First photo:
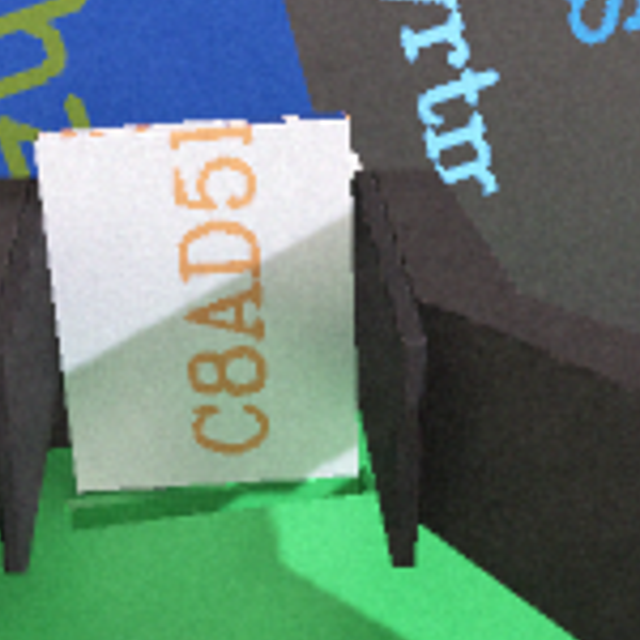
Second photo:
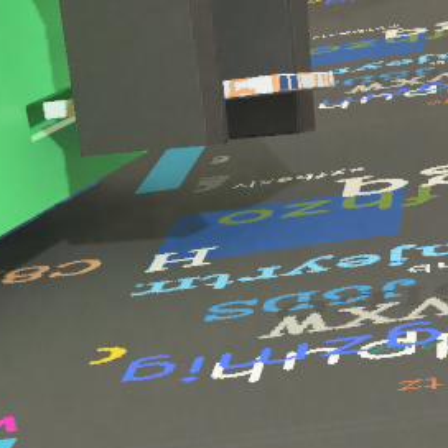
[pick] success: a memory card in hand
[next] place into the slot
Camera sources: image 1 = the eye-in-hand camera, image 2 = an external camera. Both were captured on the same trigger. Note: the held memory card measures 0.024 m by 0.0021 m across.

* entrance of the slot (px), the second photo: (70, 104)
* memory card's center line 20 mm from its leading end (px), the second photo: (220, 91)
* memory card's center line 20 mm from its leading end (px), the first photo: (201, 267)
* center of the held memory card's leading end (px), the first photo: (217, 479)
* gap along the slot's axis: 1 mm
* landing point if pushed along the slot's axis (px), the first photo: (218, 492)
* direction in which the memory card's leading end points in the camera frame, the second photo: [-0.95, 0.06, 0.32]
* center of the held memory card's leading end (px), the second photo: (80, 108)
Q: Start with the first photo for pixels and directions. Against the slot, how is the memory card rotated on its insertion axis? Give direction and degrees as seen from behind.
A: Clockwise 9°
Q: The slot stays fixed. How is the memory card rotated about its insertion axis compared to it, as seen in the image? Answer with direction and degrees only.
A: clockwise 9 degrees
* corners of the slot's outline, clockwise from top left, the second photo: (28, 109), (104, 74), (108, 99), (33, 136)
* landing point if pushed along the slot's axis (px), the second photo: (71, 109)
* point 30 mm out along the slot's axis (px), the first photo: (205, 167)
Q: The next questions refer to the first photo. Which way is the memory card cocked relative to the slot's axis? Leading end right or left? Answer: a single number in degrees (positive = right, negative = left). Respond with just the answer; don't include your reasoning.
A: 1
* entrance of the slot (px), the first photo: (220, 496)
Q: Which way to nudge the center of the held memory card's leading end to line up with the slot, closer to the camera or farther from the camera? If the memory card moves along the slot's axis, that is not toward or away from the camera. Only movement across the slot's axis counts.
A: closer
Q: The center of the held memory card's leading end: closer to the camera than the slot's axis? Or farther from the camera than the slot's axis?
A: farther
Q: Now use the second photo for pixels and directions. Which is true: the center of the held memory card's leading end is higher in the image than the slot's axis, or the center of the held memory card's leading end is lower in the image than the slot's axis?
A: lower
